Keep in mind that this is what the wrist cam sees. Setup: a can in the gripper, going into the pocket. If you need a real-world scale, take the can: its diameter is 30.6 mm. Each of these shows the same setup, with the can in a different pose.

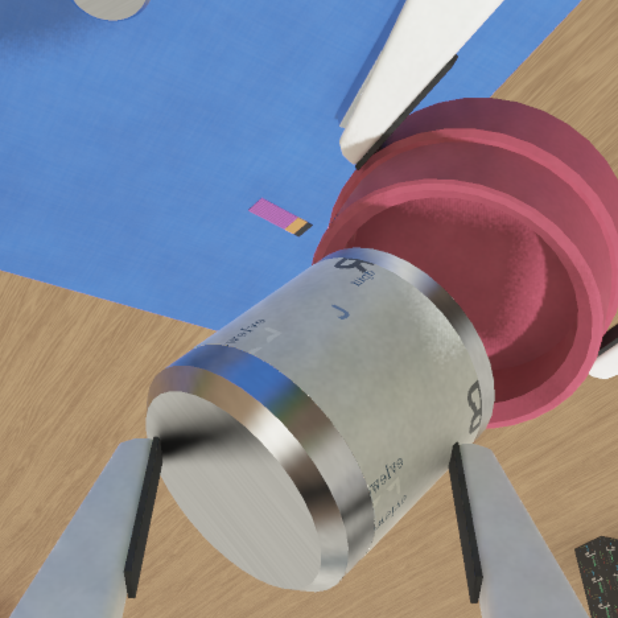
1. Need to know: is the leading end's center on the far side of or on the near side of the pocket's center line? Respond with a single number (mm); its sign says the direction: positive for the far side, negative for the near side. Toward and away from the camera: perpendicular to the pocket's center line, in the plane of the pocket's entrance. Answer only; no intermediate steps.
1.2
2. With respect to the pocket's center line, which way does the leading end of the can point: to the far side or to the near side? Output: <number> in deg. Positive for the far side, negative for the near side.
-7
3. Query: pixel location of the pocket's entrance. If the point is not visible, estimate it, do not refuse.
(447, 317)
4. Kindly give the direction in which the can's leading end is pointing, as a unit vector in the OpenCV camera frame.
[0.64, -0.51, 0.57]
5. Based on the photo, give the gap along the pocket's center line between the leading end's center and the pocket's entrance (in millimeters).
8.3

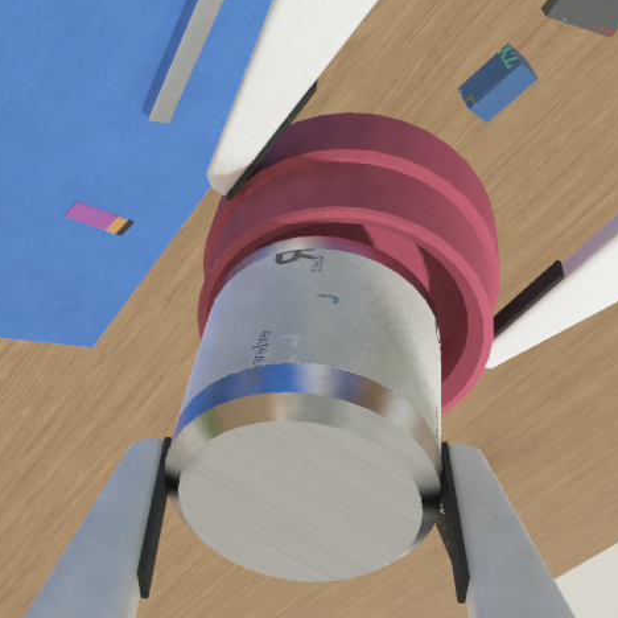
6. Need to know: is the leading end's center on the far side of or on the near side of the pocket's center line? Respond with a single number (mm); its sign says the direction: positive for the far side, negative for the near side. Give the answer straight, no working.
-2.0
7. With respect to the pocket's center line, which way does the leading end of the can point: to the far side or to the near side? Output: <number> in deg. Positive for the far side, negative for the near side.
0
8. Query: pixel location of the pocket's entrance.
(343, 336)
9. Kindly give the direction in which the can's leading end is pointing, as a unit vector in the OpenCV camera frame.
[0.10, -0.65, 0.75]
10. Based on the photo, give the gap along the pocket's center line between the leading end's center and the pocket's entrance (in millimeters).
0.2

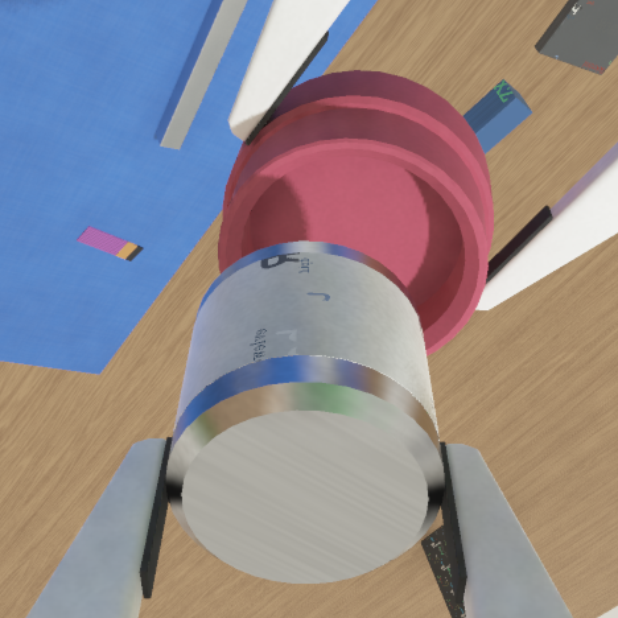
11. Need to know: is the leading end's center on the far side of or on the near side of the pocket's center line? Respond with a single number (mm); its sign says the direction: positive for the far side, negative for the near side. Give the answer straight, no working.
1.4
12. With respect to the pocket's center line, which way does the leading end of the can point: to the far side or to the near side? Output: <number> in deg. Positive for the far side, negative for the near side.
1
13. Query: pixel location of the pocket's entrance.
(350, 267)
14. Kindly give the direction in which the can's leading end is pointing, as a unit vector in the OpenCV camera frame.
[0.00, -0.60, 0.80]
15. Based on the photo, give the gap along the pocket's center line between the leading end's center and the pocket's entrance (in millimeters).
16.1

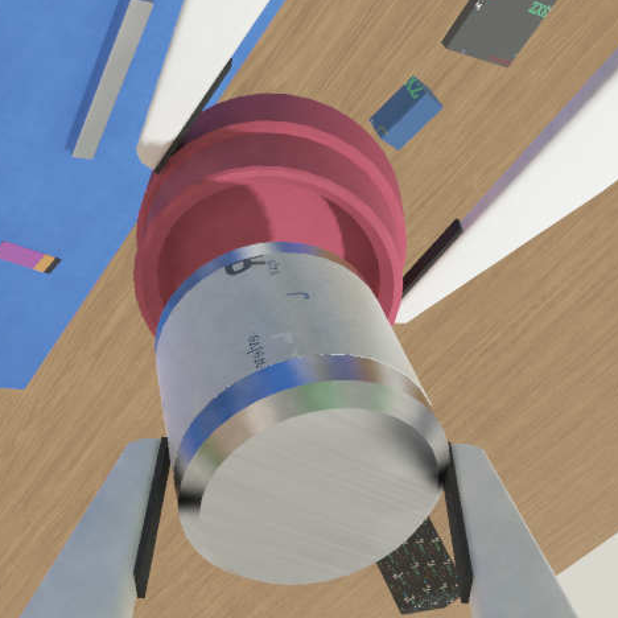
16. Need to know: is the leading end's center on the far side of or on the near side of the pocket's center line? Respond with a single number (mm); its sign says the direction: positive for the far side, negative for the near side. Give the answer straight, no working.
-2.9
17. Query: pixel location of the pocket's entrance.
(268, 291)
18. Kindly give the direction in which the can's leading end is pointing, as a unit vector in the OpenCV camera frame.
[-0.23, -0.60, 0.77]
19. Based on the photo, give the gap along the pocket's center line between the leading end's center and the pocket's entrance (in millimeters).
14.8

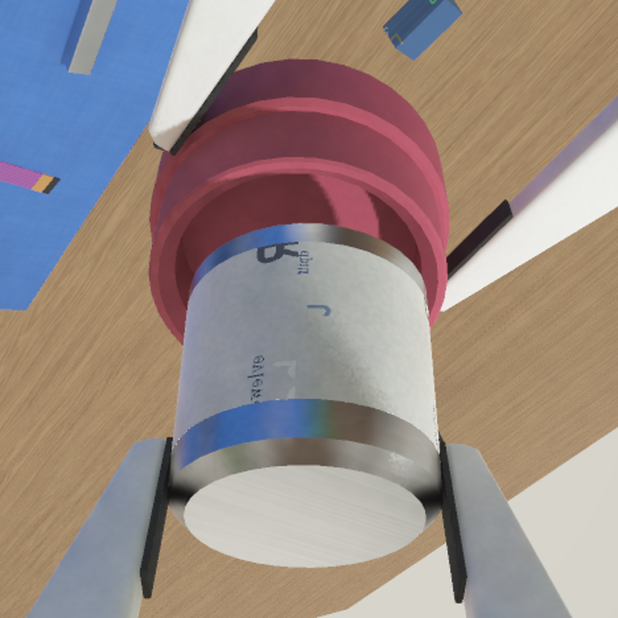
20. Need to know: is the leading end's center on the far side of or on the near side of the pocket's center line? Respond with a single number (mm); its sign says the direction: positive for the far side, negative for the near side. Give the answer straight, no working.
-2.9
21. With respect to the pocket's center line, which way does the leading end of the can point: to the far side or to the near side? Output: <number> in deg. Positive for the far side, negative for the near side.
-11
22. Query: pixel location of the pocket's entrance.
(298, 288)
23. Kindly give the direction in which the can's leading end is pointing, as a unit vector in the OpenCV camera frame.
[0.00, -0.83, 0.56]
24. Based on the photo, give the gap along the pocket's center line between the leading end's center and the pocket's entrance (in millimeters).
4.4

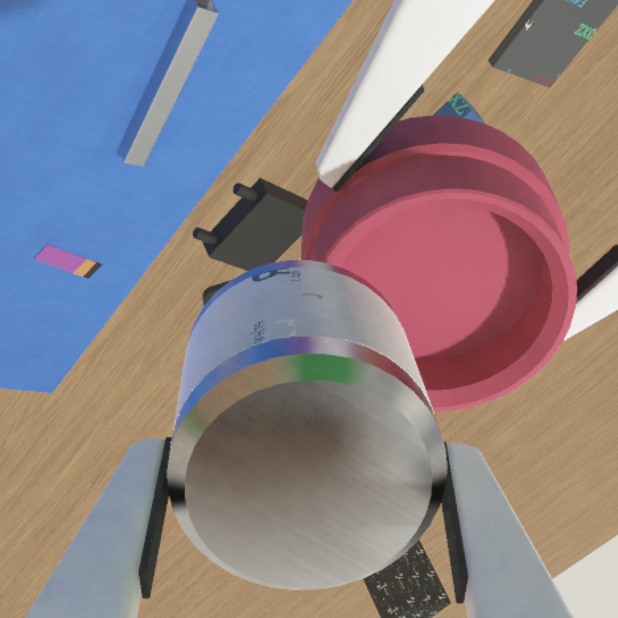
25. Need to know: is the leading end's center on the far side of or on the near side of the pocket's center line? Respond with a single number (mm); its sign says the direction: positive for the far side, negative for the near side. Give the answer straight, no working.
-3.4
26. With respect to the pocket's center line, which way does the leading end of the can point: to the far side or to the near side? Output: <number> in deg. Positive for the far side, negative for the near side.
11
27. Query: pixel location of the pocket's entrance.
(442, 311)
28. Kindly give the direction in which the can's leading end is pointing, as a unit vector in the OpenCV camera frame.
[-0.06, -0.44, 0.90]
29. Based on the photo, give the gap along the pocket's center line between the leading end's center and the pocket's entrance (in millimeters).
13.7

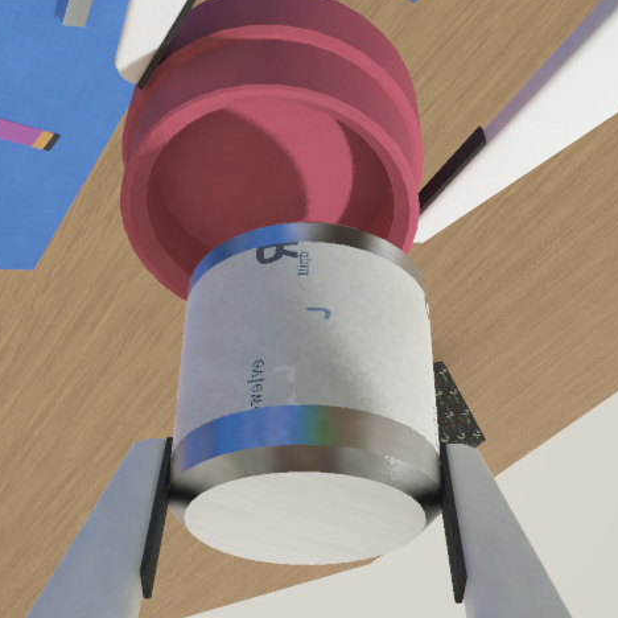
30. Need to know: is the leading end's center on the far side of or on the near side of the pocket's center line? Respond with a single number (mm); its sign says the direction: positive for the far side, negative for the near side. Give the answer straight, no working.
2.1
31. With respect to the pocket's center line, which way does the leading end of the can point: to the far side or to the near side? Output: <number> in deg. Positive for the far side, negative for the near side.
-11
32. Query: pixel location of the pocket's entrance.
(270, 220)
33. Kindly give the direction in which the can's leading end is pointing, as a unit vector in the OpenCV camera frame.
[0.00, -0.85, 0.53]
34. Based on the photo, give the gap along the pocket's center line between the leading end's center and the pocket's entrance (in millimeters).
11.3
